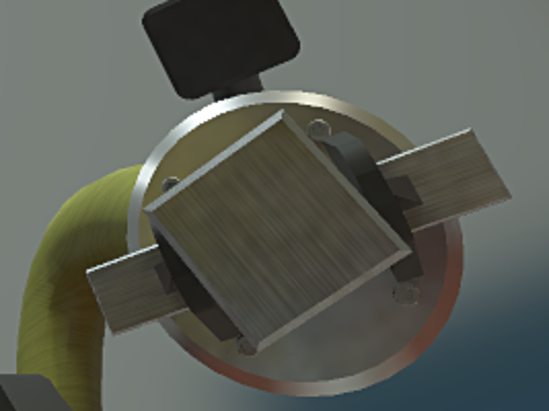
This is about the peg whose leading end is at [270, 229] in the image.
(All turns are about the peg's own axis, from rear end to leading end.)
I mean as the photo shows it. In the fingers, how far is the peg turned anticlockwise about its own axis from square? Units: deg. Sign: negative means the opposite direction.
+14
